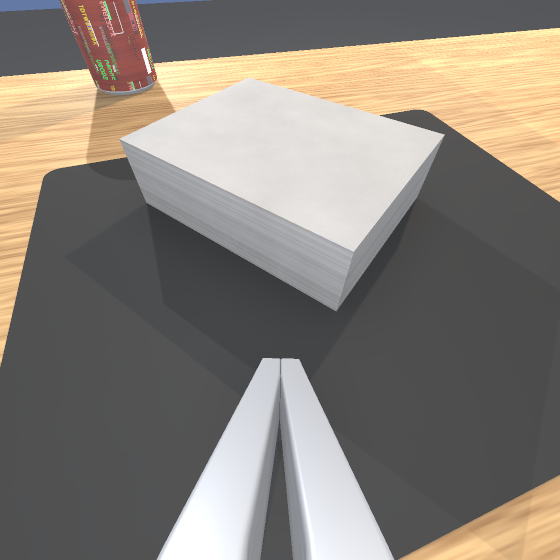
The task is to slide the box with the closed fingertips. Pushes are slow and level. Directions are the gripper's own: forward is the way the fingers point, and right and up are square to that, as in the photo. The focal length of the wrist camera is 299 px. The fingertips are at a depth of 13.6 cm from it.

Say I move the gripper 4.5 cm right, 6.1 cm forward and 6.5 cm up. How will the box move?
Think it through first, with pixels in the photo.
The push goes from (280, 379) to (353, 242).
In the photo, it goes mostly up.
The center of mass is at (283, 171). Projected to the push's height, it's at (283, 184).
The push's line passes right of the center of mass.
Pushing up, right of the center of mass, turns it counterclockwise.
Answer: It slides, and turns counterclockwise by about 20° (seen from above).
